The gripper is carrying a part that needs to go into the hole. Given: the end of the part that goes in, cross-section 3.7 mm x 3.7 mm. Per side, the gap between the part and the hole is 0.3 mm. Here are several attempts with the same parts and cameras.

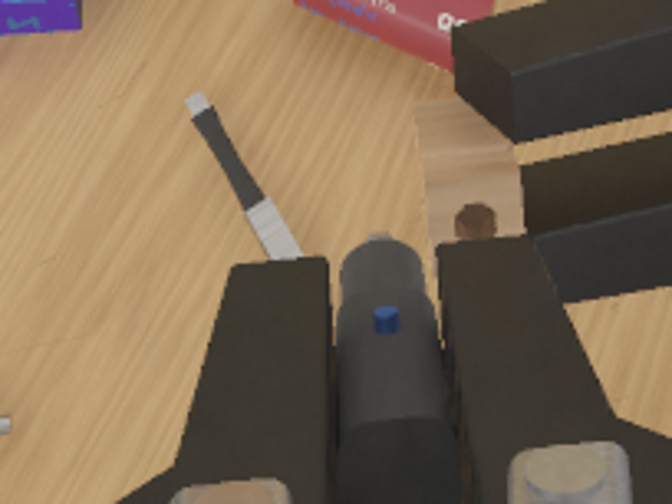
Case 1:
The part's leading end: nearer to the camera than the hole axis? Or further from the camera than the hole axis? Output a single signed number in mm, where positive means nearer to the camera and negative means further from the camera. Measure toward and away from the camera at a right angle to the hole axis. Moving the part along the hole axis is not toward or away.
3.0
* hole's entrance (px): (476, 225)
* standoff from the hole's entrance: 8.9 mm

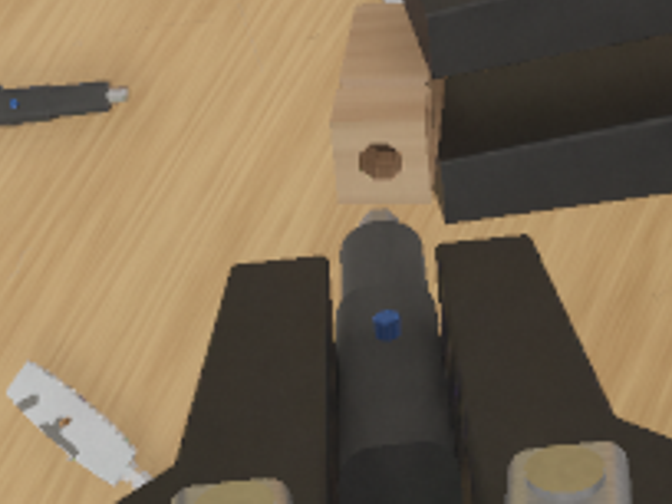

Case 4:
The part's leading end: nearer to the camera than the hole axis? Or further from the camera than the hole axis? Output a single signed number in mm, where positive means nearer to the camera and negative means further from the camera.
1.4
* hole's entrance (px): (380, 162)
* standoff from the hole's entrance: 11.3 mm

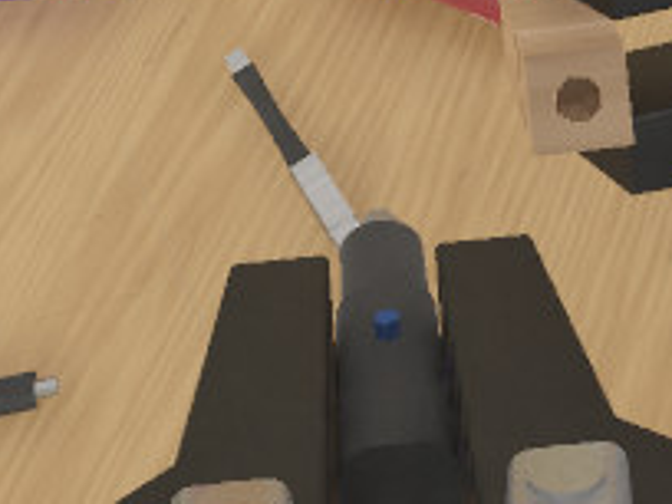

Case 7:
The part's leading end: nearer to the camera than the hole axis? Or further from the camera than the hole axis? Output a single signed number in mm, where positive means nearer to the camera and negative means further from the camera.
-6.6
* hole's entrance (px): (579, 100)
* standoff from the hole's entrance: 0.2 mm

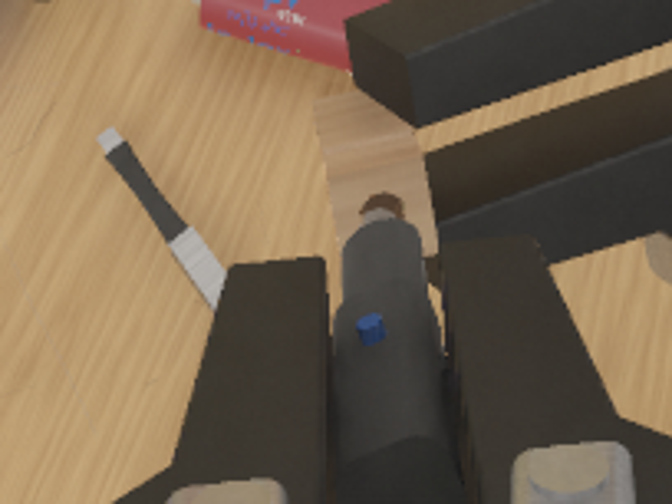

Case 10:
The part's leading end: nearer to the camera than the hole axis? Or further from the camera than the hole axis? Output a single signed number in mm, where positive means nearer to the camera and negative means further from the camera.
1.3
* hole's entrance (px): (383, 215)
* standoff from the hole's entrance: 5.4 mm

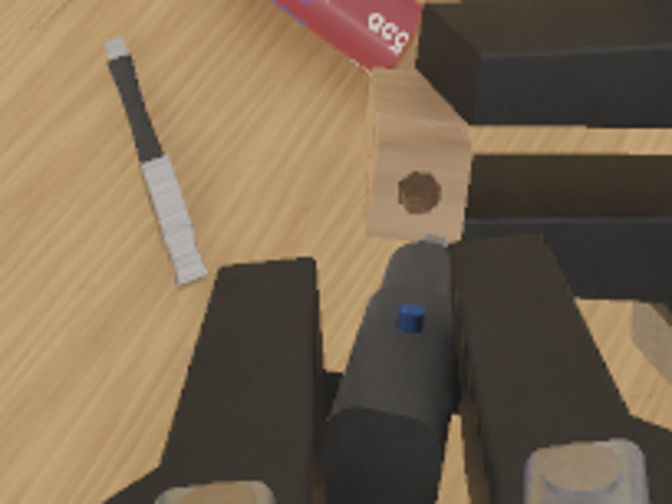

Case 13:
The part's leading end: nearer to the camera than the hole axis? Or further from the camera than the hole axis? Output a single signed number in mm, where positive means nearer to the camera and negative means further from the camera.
-1.4
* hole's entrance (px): (419, 193)
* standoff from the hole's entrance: 10.9 mm

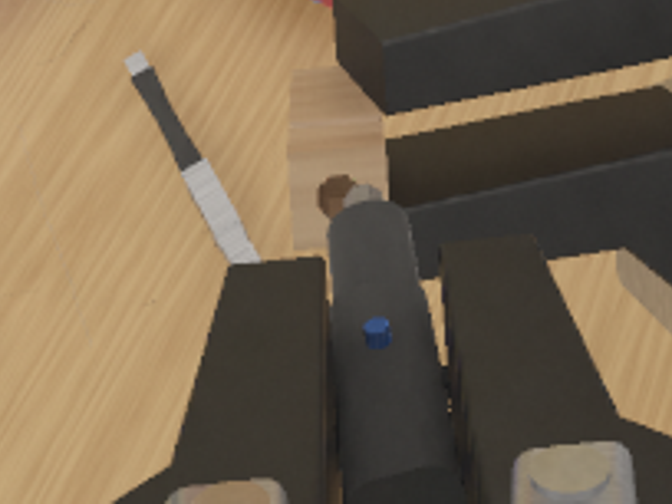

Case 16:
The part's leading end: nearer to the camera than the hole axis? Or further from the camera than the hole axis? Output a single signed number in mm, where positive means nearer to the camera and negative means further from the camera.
2.0
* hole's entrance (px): (339, 197)
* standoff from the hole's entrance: 5.8 mm

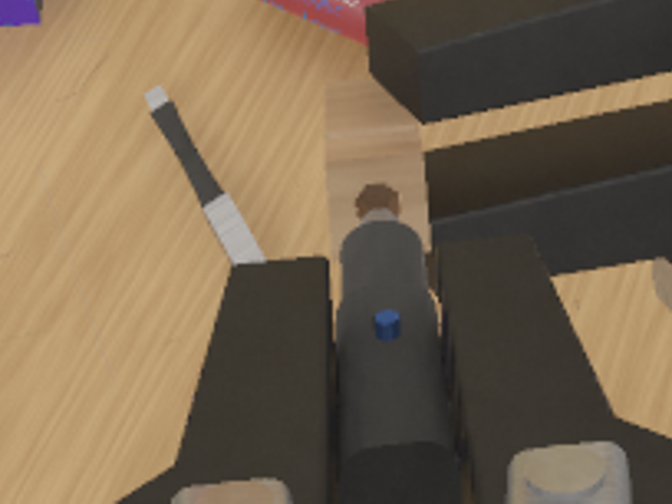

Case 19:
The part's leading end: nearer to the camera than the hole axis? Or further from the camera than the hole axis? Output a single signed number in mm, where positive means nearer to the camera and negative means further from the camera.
0.0
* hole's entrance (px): (377, 206)
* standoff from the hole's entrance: 4.7 mm

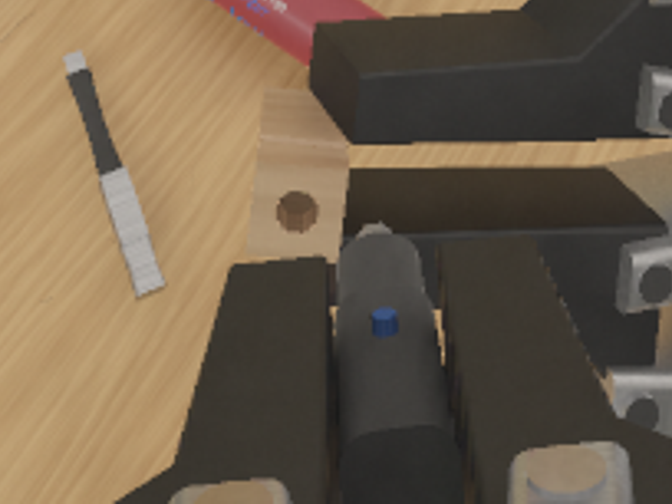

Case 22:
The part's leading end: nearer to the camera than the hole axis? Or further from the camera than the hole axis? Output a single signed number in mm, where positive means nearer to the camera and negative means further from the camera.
3.2
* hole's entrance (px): (297, 212)
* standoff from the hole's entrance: 14.8 mm
